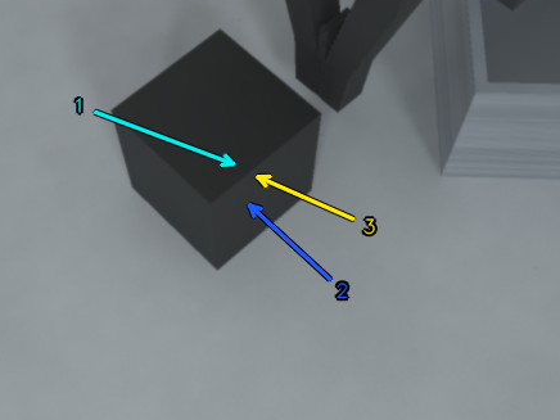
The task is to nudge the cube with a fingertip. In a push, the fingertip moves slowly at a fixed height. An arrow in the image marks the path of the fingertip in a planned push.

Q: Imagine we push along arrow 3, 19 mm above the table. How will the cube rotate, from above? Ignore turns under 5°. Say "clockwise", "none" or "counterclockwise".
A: none

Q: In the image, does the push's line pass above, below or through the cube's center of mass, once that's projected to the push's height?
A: Through it

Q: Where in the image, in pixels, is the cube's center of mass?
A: [218, 153]

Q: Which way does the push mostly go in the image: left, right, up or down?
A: left

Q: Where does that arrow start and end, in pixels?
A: From [353, 218] to [258, 177]
